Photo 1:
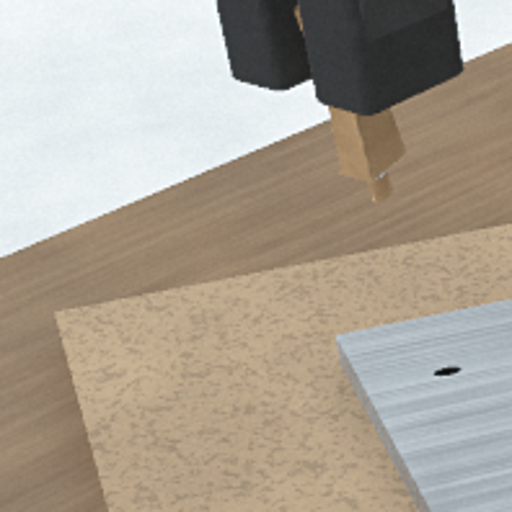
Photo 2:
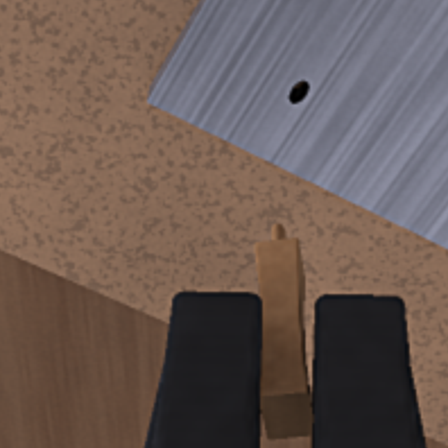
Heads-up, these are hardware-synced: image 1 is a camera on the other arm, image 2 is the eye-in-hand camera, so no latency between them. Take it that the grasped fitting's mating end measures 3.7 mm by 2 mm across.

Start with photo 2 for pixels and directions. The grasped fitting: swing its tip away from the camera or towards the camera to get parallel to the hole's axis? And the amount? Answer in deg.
Away, 11°
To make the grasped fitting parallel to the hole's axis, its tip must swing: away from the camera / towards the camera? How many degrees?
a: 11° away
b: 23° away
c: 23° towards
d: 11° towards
a
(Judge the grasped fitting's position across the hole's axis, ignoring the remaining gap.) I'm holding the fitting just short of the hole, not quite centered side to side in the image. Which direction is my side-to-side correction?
Rightward.
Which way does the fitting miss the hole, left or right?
left
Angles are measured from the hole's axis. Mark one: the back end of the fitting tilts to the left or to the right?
right
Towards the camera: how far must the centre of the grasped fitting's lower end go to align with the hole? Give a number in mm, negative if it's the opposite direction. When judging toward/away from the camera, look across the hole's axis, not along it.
5
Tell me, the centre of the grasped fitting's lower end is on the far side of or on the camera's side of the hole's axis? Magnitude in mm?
Far side, 5 mm
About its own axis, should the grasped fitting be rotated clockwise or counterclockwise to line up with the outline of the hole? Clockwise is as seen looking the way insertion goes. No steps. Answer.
Clockwise
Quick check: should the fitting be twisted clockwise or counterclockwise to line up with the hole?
clockwise
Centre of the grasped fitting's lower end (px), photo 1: (383, 195)
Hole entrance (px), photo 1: (447, 371)
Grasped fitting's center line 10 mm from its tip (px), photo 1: (365, 132)
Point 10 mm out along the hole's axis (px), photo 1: (439, 310)
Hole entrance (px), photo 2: (299, 92)
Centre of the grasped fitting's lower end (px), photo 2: (278, 232)
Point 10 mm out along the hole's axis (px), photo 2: (300, 126)
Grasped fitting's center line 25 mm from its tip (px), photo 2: (286, 385)
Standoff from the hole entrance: 29 mm
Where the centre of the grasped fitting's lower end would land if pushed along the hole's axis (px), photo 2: (278, 123)
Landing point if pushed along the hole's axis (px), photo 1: (408, 379)
